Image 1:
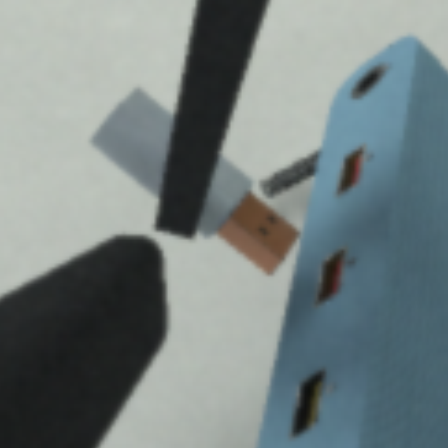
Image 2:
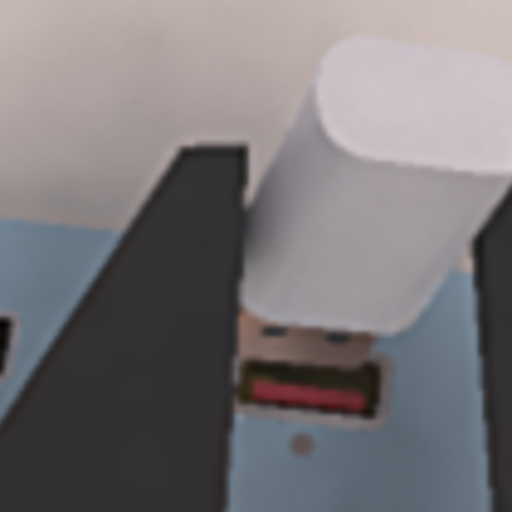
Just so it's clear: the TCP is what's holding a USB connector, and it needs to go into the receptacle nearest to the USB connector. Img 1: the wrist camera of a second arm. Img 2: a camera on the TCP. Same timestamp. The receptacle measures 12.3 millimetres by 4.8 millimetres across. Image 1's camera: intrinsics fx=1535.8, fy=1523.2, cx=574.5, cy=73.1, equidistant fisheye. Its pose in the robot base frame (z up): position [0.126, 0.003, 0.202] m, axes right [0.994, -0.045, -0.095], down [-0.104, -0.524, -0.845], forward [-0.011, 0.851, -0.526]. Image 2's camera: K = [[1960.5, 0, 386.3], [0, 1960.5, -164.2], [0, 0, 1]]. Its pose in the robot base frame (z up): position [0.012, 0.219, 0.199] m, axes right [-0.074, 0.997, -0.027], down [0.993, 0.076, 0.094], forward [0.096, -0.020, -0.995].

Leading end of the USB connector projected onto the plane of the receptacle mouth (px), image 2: (289, 362)

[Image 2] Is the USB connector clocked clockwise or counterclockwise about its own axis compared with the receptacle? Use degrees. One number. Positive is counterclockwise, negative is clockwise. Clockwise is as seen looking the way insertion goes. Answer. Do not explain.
6
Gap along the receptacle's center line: 10 mm

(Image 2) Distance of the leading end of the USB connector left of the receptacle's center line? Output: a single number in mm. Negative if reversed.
2

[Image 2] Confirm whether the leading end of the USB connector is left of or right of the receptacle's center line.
Left
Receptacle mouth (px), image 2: (309, 383)
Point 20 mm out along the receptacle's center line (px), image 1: (251, 205)
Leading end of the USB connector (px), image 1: (285, 254)

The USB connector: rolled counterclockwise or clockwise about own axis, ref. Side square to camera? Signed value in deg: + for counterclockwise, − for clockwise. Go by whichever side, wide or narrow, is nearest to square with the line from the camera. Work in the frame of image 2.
28
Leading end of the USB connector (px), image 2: (288, 337)

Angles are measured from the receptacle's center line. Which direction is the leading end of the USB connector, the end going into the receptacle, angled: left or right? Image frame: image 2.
left

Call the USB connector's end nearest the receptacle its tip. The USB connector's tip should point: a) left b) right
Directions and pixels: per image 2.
b
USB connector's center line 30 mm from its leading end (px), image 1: (152, 145)

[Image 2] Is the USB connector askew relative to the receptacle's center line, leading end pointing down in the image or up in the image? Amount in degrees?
Down, 11°

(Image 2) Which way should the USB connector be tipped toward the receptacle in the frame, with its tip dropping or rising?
rising

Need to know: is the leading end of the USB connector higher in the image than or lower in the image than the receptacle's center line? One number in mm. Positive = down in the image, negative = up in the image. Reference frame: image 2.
-2
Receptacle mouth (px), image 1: (331, 276)
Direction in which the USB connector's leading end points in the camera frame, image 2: [-0.28, 0.60, 0.75]
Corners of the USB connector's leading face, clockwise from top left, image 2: (218, 304), (358, 319), (358, 370), (216, 356)
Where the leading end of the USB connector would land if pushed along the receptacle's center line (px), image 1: (323, 287)
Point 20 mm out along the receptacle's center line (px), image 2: (310, 329)

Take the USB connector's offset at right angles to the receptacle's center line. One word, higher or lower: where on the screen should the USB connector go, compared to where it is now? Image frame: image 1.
higher
